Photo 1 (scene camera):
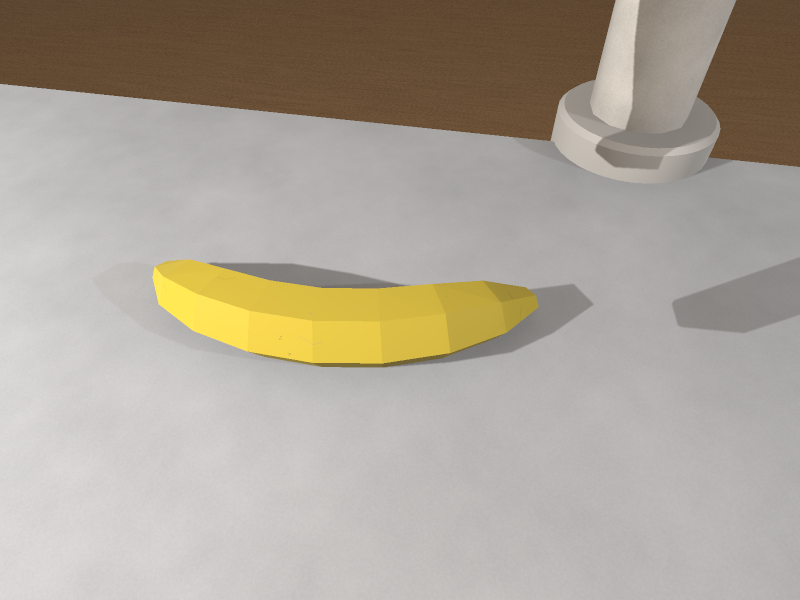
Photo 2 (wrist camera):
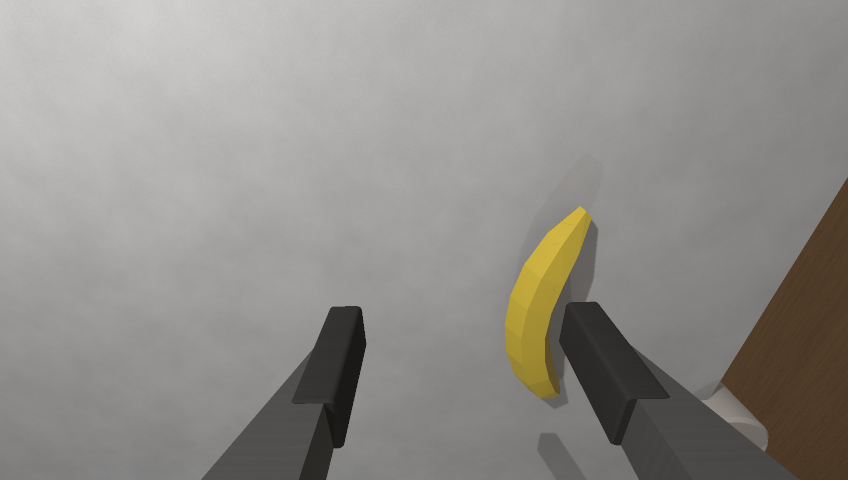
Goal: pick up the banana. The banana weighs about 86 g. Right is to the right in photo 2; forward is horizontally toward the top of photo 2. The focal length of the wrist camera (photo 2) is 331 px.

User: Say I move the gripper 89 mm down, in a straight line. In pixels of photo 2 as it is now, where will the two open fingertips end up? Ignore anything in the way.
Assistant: (391, 219) and (502, 217)

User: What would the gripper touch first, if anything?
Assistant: Nothing
